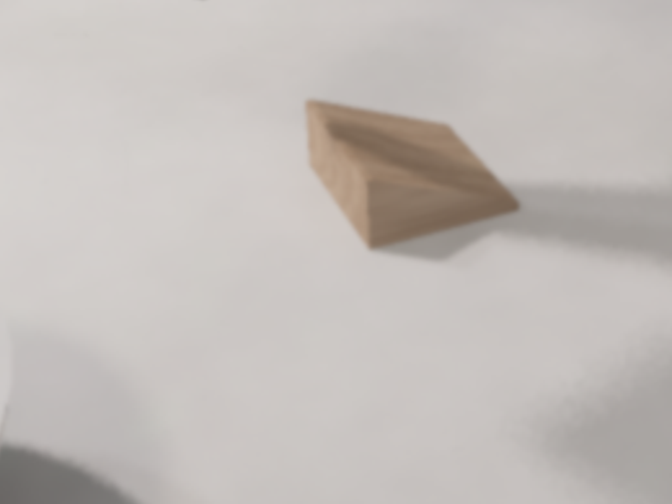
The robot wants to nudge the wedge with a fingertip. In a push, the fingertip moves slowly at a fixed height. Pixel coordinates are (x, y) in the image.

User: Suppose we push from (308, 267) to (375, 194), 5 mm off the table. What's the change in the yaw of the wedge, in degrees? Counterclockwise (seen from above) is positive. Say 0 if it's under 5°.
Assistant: 19
